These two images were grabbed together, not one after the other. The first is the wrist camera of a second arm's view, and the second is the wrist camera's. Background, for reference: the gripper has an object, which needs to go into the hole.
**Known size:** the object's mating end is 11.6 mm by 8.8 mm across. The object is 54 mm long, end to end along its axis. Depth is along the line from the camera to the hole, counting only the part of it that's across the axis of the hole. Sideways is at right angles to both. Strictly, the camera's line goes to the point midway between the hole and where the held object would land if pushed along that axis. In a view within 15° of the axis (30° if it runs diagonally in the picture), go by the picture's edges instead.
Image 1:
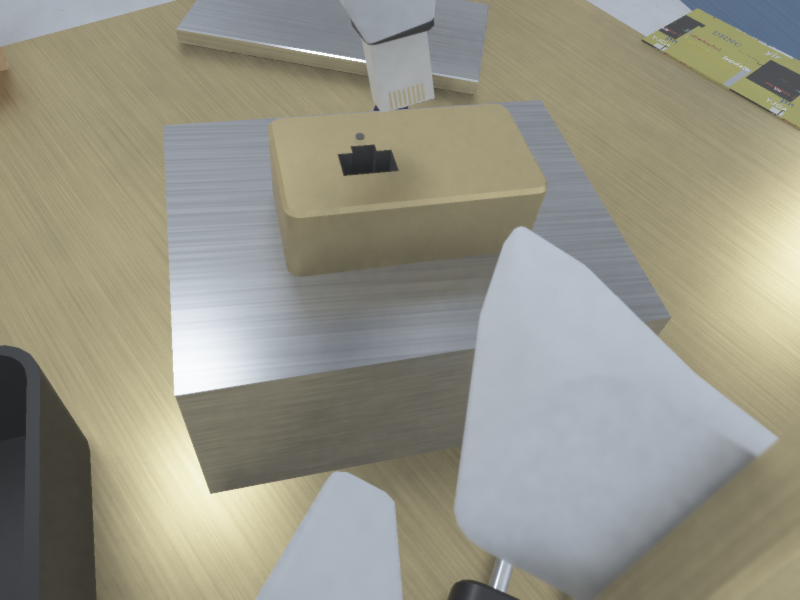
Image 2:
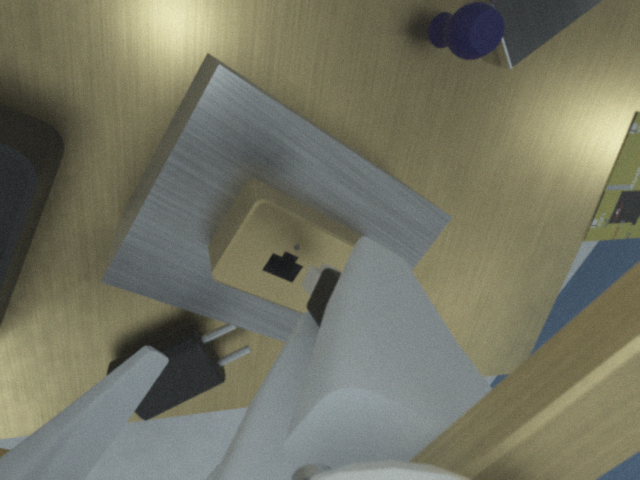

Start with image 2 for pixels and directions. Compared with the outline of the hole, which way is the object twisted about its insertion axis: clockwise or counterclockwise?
It's twisted counterclockwise.
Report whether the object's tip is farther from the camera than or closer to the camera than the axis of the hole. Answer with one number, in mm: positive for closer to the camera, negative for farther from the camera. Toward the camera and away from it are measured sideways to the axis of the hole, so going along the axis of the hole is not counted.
-3.5
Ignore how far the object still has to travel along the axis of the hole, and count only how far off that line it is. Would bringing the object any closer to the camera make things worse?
No
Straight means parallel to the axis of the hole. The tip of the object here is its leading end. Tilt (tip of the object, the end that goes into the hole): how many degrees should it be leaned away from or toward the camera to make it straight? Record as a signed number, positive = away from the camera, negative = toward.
-17°
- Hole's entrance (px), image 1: [368, 162]
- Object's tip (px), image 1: [403, 100]
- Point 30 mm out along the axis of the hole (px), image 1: [378, 32]
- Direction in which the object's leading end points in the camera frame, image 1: [0.15, 0.73, 0.67]
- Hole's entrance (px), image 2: [283, 268]
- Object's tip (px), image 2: [322, 281]
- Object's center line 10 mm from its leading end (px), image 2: [330, 290]
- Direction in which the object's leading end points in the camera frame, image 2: [-0.25, -0.17, 0.95]
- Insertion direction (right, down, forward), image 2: [-0.30, -0.44, 0.85]
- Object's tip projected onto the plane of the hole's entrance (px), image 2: [312, 263]
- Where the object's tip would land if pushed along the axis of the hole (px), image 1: [398, 142]
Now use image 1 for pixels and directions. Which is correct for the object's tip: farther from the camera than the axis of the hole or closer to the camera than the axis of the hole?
Farther
